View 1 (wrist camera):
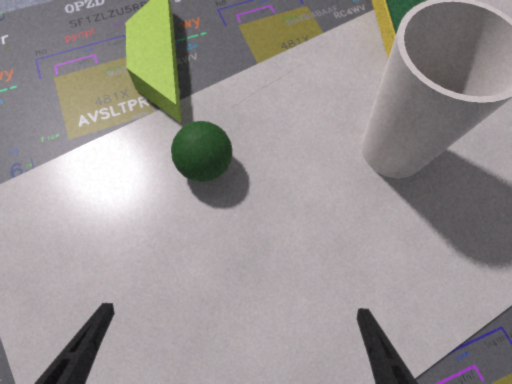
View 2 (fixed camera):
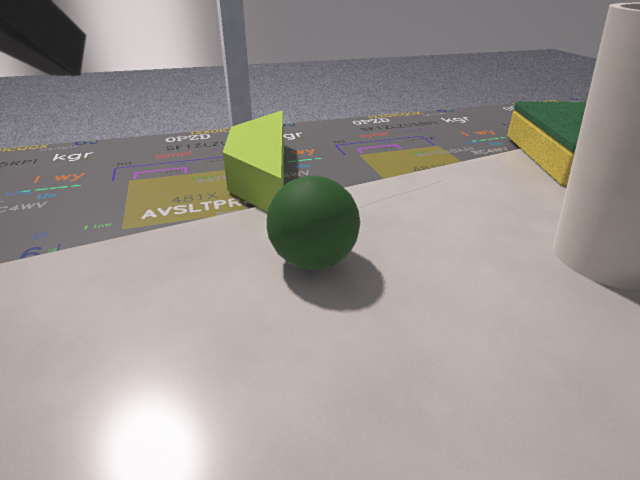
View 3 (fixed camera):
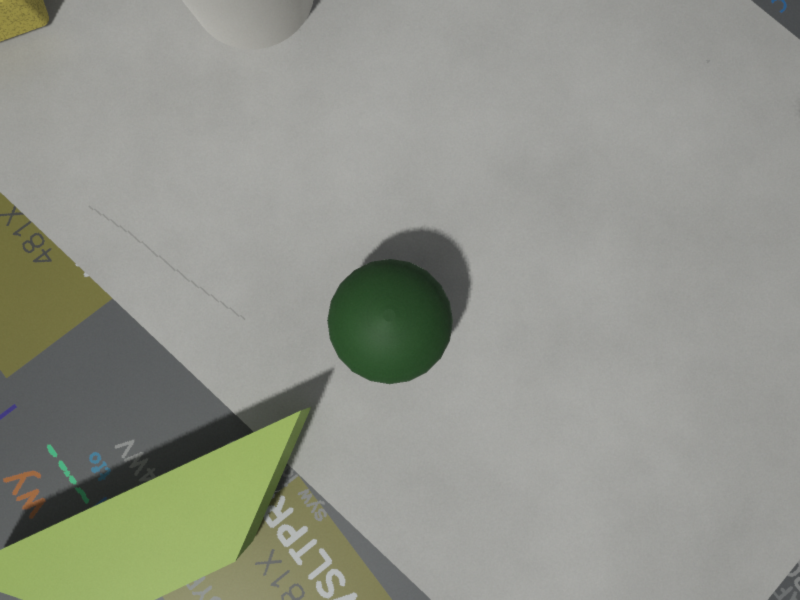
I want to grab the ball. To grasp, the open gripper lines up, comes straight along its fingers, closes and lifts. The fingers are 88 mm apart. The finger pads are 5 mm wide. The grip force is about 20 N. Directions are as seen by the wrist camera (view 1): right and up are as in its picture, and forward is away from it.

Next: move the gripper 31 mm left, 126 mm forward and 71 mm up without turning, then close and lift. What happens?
It's held firmly, and lifts cleanly.

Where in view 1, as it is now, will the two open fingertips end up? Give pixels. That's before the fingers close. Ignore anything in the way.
[135, 149] and [263, 153]
